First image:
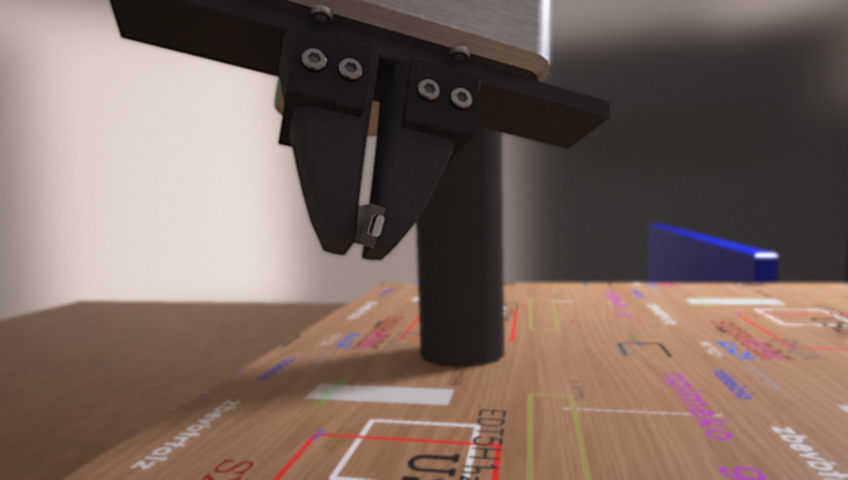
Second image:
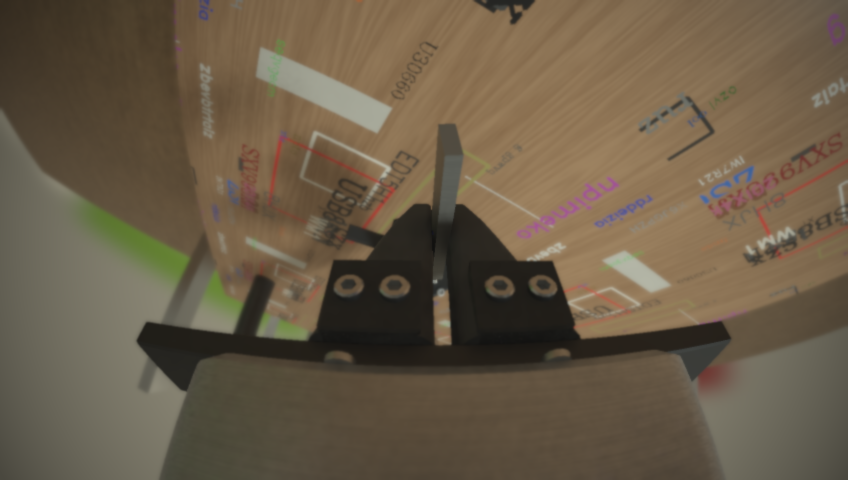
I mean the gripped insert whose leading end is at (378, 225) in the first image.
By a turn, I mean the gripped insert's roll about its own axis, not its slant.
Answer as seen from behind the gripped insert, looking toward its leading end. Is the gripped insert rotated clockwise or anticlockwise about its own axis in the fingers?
anticlockwise
